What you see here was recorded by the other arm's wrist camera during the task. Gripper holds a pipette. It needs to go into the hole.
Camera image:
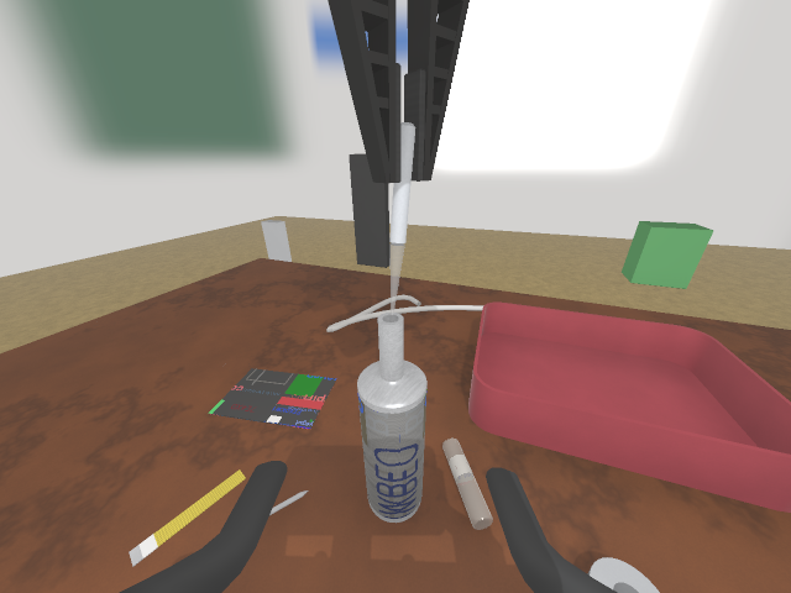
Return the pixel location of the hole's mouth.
(390, 318)
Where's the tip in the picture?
(392, 314)
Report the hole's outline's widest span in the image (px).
16
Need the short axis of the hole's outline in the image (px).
8
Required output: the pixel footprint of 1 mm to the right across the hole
2.4
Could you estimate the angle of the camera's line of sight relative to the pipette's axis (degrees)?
66
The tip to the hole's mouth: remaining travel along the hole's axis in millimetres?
3.0 mm
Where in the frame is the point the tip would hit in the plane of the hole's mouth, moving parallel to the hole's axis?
(392, 321)
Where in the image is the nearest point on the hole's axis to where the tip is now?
(390, 311)
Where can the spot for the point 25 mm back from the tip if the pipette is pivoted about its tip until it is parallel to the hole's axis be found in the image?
(390, 254)
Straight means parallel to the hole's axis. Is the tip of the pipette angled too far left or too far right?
Too far left
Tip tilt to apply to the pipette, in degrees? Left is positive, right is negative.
-5°
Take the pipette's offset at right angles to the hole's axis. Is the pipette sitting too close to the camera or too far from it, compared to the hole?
Too close
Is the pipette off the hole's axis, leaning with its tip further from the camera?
No
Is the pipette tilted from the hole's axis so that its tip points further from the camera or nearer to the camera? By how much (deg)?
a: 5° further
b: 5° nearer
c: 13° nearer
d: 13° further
b
